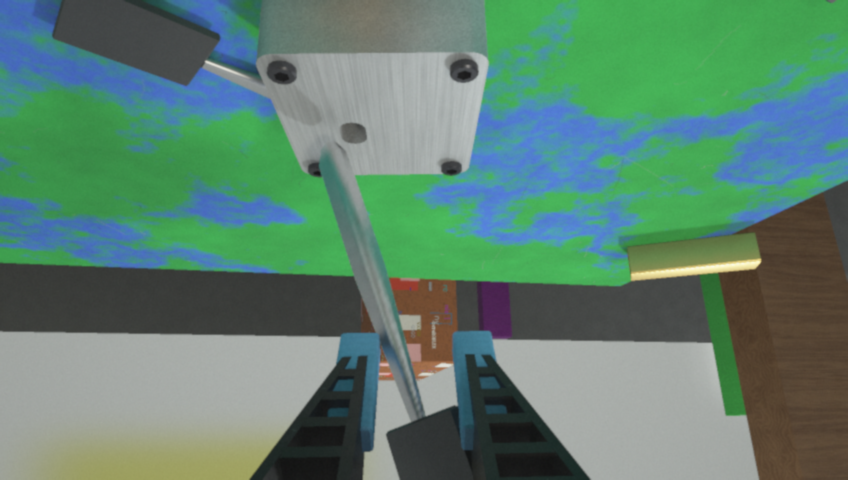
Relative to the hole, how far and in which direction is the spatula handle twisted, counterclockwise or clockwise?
It's twisted 31° clockwise.

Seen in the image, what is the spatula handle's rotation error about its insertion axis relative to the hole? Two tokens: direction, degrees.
clockwise 31

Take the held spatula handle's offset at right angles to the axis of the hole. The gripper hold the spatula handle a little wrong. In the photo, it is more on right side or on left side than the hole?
Left side

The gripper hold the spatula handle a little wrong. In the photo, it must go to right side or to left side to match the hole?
Right side

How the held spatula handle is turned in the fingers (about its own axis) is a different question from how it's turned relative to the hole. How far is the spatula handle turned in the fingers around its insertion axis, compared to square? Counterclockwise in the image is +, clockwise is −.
-31°

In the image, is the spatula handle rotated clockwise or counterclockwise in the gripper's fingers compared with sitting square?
clockwise

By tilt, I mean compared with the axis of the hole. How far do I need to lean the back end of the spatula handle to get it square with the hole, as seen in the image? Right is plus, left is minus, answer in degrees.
-18°

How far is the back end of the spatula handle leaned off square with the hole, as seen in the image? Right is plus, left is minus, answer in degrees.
18°
